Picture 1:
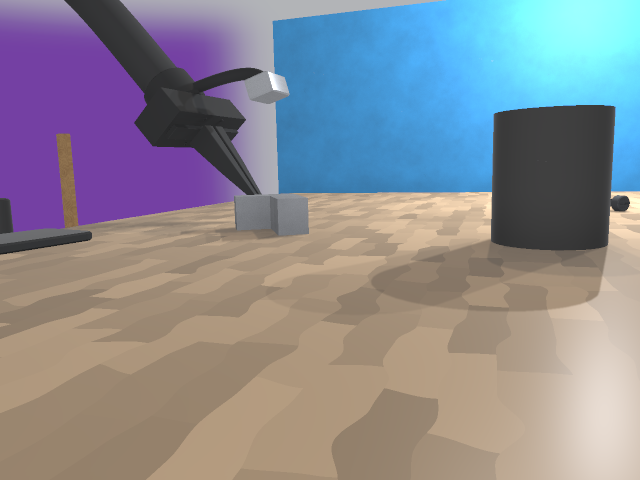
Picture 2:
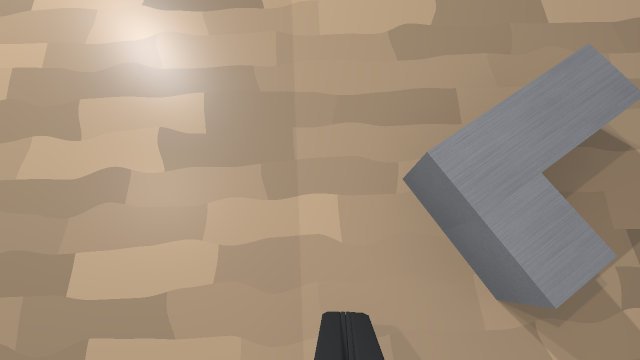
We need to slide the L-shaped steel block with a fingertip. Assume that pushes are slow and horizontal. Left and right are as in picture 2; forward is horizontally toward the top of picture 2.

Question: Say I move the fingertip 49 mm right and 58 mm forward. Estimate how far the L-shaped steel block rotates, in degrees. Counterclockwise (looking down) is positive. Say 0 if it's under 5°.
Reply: -14

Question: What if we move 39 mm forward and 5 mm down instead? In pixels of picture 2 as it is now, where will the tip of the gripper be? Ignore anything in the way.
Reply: (341, 205)
